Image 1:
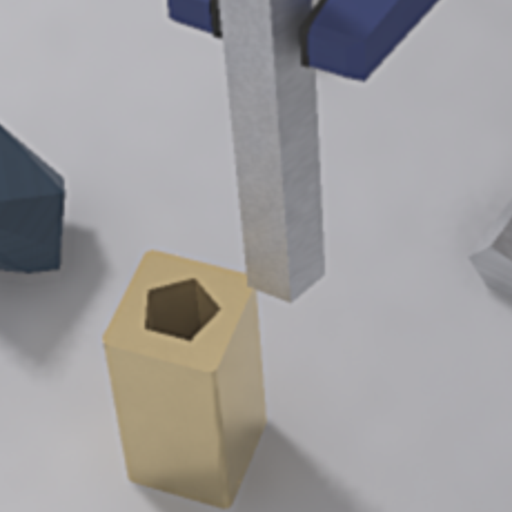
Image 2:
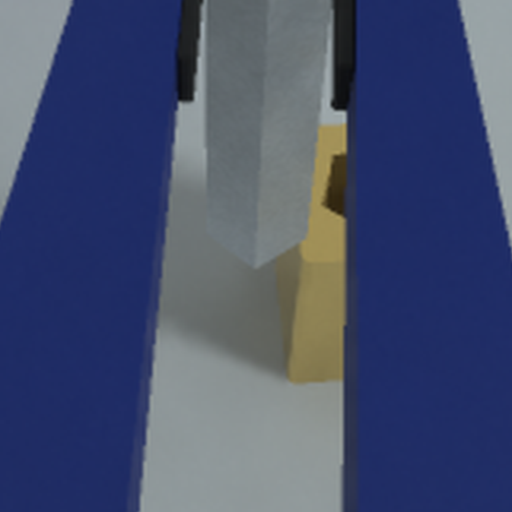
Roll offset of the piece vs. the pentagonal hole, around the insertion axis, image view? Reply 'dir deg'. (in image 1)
cw 7.6
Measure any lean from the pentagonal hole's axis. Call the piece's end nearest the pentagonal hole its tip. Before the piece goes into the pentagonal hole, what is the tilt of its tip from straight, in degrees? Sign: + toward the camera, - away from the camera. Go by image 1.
-1.6°
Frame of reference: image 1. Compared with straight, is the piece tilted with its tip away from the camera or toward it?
It's tilted with its tip away from the camera.
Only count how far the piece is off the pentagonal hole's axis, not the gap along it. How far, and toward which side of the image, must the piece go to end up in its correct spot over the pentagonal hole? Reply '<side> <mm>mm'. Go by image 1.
left 16.1mm
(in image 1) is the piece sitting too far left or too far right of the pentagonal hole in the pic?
too far right
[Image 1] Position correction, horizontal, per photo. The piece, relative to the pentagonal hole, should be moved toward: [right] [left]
Left
